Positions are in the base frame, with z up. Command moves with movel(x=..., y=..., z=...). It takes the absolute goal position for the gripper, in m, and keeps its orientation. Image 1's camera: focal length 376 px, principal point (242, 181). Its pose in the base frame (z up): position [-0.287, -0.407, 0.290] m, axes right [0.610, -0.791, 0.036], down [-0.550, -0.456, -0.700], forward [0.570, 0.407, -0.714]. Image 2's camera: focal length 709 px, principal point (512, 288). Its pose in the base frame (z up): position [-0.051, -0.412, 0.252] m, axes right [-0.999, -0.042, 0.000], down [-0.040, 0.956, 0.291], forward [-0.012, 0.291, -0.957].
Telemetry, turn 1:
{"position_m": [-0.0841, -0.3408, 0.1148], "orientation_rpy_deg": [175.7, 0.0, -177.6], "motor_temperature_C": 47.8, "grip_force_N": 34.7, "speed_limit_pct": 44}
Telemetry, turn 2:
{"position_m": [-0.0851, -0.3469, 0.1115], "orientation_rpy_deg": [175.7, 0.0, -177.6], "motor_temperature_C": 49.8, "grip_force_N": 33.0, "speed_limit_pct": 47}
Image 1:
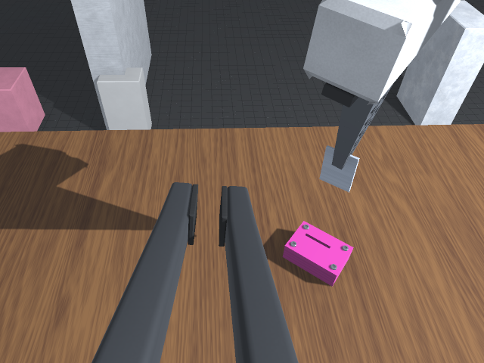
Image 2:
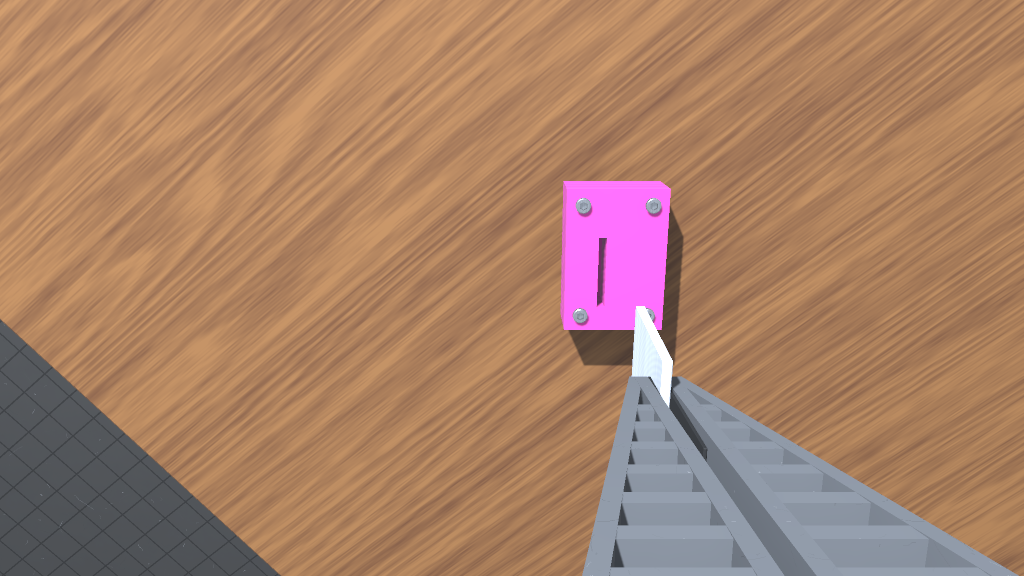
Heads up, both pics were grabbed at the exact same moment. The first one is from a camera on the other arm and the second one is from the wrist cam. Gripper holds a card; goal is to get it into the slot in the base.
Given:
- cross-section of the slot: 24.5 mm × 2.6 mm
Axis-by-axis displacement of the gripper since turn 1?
[-0.0010, -0.0061, -0.0033]
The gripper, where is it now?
[-0.0851, -0.3469, 0.1115]
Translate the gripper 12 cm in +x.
movel(x=0.0349, y=-0.3469, z=0.1115)
